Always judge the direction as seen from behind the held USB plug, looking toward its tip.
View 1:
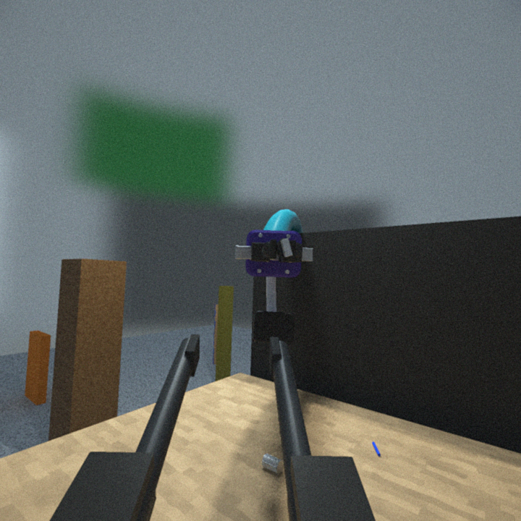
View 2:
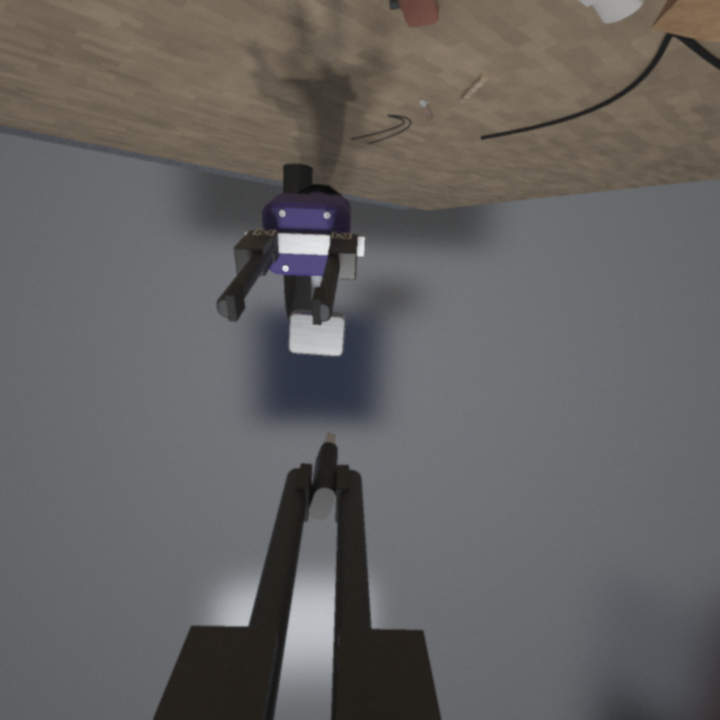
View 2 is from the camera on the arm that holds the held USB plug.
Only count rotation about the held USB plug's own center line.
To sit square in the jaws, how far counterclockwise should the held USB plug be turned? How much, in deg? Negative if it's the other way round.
16.4
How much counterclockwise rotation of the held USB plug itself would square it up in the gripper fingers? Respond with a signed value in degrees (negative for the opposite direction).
16.4
